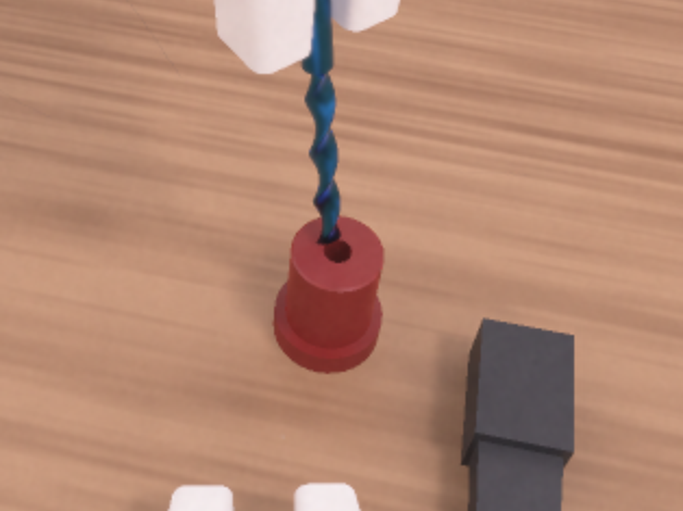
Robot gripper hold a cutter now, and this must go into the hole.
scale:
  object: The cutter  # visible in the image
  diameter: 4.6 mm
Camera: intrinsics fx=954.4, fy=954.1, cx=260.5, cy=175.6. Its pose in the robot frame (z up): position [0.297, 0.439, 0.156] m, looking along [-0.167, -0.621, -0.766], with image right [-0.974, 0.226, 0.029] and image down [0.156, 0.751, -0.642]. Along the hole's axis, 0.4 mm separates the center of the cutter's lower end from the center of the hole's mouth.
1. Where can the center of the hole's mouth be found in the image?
(337, 251)
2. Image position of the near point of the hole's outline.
(336, 262)
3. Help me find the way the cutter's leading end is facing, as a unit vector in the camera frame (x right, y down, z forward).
[0.09, 0.66, 0.74]
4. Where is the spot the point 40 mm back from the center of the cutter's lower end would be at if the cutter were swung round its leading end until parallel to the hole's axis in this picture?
(353, 67)
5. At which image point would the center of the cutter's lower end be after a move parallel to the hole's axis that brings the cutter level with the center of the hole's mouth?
(328, 240)
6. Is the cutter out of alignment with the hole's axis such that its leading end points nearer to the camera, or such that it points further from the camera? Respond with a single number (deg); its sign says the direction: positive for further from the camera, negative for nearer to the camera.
0
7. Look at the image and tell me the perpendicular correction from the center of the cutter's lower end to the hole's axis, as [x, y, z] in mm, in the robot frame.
[-0.9, 2.5, 0.0]
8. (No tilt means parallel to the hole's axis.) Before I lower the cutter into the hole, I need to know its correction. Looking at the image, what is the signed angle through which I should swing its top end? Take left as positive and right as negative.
-7°
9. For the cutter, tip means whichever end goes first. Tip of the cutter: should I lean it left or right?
Left.
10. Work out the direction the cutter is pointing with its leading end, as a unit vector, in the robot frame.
[-0.11, 0.05, -0.99]
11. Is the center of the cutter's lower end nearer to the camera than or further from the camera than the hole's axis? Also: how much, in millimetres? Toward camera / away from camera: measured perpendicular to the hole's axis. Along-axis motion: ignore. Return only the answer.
Further, 2.0 mm
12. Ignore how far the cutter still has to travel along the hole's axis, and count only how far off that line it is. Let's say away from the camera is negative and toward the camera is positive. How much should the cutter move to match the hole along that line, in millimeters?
+2.0 mm
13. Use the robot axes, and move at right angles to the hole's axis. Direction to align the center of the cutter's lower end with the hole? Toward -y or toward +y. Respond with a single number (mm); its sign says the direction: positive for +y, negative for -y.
2.5
